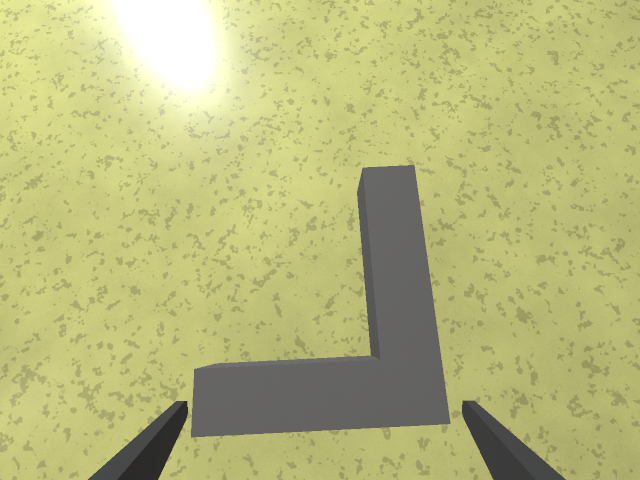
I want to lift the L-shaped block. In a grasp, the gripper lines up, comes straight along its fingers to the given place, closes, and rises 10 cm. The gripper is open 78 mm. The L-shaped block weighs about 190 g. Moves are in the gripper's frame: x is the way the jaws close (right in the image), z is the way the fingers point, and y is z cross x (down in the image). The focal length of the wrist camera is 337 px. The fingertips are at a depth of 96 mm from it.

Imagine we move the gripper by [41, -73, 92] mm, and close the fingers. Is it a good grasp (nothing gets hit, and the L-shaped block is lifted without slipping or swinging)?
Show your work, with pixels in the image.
Open fingertips: [326, 163] and [477, 161]
Their height above the table: 44 mm
Way in: clear.
Between the pads: nothing. They close 11 mm short of it.
Answer: No.

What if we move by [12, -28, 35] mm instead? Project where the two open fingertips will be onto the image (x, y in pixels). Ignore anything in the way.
[251, 278] and [460, 276]

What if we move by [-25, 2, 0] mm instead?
[102, 414] and [374, 413]

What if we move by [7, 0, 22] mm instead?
[232, 365] and [456, 364]

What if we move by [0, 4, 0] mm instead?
[188, 418] and [461, 418]
